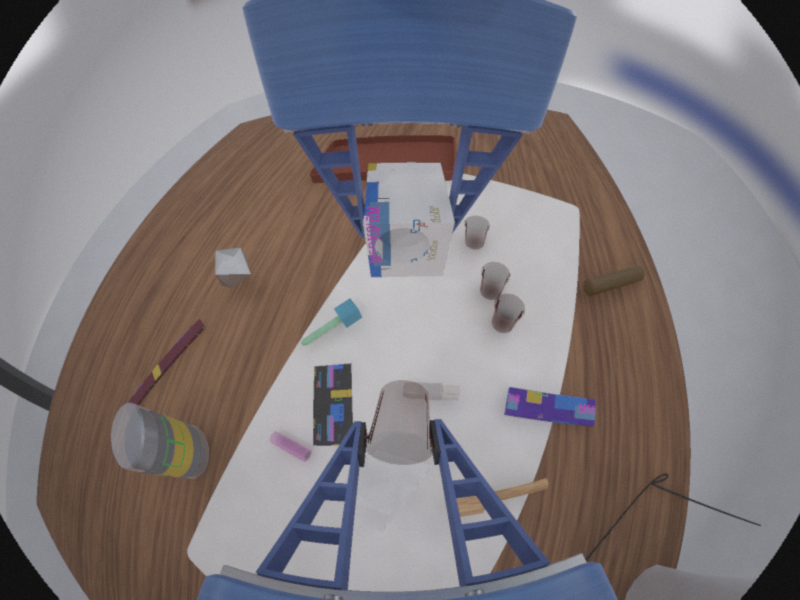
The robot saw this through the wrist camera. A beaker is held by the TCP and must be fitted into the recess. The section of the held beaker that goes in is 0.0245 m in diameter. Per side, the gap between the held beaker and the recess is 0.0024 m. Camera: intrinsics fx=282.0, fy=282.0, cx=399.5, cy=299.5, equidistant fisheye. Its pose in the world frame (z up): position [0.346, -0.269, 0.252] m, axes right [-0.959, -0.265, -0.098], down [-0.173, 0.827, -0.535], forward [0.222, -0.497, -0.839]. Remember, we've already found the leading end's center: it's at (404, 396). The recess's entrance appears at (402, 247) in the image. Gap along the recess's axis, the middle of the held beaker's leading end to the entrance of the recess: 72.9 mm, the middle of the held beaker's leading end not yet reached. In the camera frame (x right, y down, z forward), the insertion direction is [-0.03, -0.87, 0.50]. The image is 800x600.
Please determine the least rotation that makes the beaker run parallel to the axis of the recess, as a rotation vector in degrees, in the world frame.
[-30, -9, 4]
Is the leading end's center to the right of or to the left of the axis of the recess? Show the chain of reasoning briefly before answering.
Leading end at (404, 396), recess at (402, 247)
Gap along the axis ≈ 72.9 mm
Pushed straight in, it lands at (399, 275)
Its miss has a component of 3.9 px left
Scale that way ≈ 1.75 px/mm
Offset = 3.9 / 1.75 = 2.2 mm
=> left
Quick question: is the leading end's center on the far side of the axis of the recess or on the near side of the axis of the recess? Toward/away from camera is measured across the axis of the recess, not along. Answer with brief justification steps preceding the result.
Leading end at (404, 396), recess at (402, 247)
Gap along the axis ≈ 72.9 mm
Pushed straight in, it lands at (399, 275)
Its miss has a component of 28.0 px to the far side
Scale that way ≈ 1.07 px/mm
Offset = 28.0 / 1.07 = 26.2 mm
=> far side
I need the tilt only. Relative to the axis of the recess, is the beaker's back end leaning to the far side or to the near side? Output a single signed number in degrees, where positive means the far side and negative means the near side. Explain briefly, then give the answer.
If it were straight, the beaker would be seen about 80° from end-on
It's seen about 49° from end-on
Its back end leans 80 - 49 = 31° to the near side, so its leading end points to the far side
=> -31
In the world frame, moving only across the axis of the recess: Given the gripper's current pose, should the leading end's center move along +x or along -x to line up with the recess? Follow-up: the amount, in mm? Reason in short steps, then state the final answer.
Move right ≈ 2.2 mm, along [-0.95, -0.29, -0.07]
Move to the far side ≈ -26.3 mm, along [0.08, -0.03, -1.00]
x: 2.2 × -0.95 + -26.3 × 0.08 = -4.2 mm
=> -x, 4.2 mm
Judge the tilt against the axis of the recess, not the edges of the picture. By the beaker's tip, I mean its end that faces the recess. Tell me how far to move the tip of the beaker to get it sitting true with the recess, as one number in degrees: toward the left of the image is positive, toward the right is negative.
6°
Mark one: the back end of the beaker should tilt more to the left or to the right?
right
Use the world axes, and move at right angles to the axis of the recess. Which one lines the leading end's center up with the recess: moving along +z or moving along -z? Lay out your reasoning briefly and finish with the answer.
Move right ≈ 2.2 mm, along [-0.95, -0.29, -0.07]
Move to the far side ≈ -26.3 mm, along [0.08, -0.03, -1.00]
z: 2.2 × -0.07 + -26.3 × -1.0 = 26.1 mm
=> +z
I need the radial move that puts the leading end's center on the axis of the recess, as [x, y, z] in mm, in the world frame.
[-4.2, 0.1, 26.0]
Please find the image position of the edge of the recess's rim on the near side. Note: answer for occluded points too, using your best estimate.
(402, 228)
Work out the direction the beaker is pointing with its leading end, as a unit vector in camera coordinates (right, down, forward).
[0.10, -0.49, 0.87]
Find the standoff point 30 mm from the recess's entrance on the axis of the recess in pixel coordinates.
(404, 295)
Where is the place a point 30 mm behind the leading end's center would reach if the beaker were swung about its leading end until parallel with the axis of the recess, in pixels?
(406, 456)
